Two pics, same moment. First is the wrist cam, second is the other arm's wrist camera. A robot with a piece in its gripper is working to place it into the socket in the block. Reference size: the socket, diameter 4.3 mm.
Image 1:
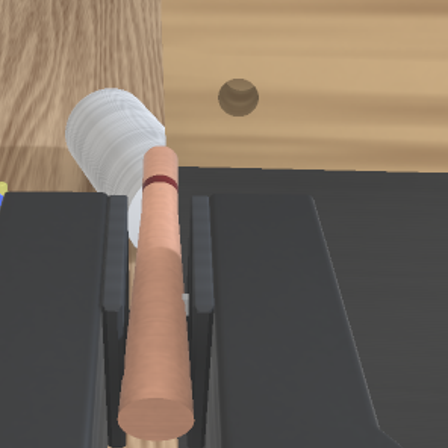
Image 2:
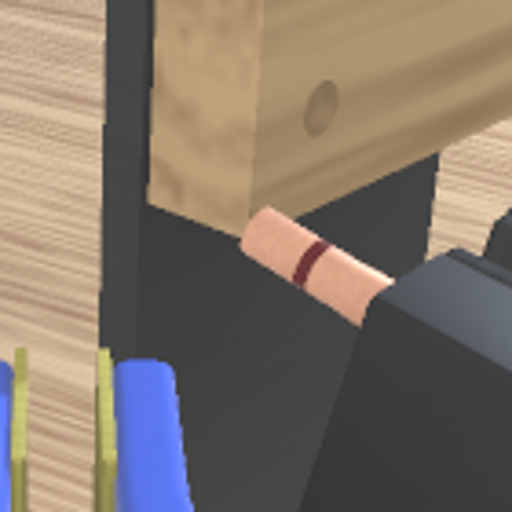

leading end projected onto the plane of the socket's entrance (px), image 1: (161, 154)
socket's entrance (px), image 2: (321, 108)
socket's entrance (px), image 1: (238, 97)
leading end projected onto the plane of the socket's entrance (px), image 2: (244, 225)
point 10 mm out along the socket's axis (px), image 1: (233, 136)
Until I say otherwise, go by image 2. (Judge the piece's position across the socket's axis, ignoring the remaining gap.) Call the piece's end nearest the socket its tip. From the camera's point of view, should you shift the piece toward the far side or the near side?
The far side
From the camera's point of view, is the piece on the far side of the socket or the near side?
The near side
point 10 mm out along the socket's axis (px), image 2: (433, 143)
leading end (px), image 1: (160, 158)
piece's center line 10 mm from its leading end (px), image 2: (365, 297)
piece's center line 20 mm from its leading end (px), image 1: (158, 293)
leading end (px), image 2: (255, 229)
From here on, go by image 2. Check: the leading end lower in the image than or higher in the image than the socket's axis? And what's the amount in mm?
9.9 mm lower
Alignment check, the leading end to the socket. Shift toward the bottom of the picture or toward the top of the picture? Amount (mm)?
9.9 mm up
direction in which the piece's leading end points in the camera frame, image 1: [0.00, -0.75, 0.66]
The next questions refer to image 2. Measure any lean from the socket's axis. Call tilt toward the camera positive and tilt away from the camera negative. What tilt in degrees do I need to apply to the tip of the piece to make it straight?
-12°
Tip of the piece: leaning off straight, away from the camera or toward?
Toward
